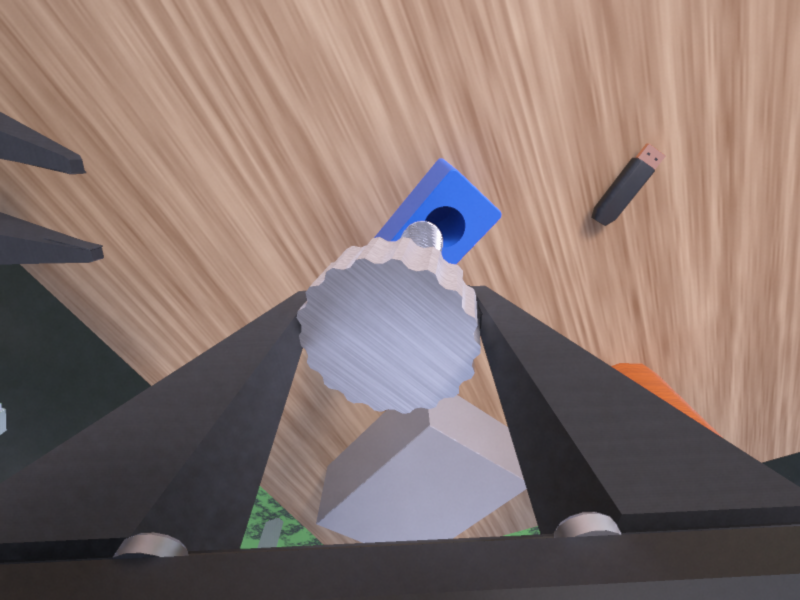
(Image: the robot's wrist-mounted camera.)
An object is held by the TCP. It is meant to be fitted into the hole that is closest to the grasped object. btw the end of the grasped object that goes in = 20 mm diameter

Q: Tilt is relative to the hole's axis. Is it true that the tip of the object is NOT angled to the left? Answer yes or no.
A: yes
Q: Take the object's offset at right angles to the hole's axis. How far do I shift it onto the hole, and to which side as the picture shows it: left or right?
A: 12.1 mm to the right
